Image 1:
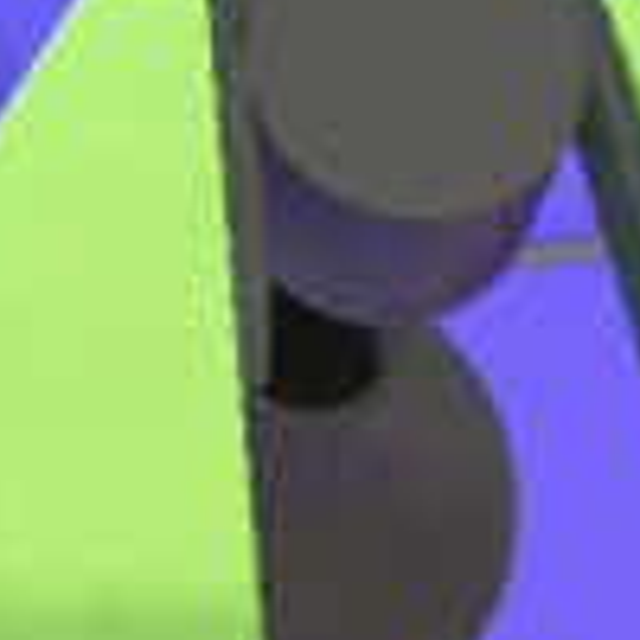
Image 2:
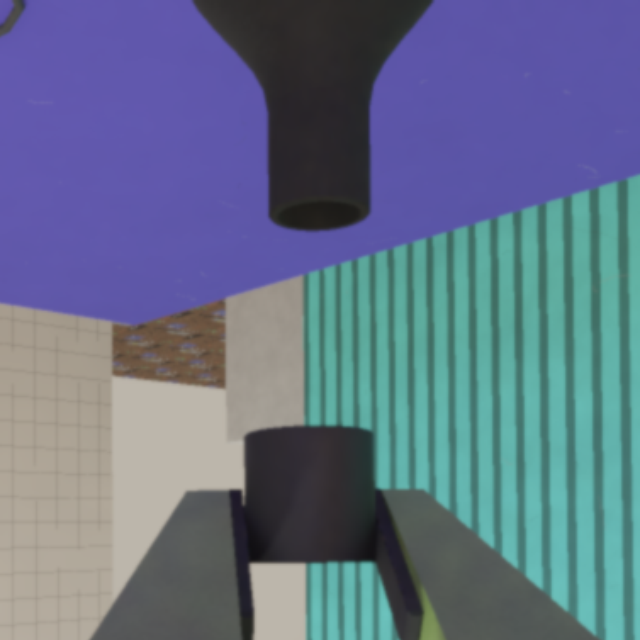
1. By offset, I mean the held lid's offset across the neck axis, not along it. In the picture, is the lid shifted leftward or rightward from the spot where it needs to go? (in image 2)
It's shifted leftward.
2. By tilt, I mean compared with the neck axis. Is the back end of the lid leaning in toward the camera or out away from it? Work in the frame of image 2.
toward
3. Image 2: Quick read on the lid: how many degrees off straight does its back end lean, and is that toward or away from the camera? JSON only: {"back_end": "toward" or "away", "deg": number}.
{"back_end": "toward", "deg": 2}
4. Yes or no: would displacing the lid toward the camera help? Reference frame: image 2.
No
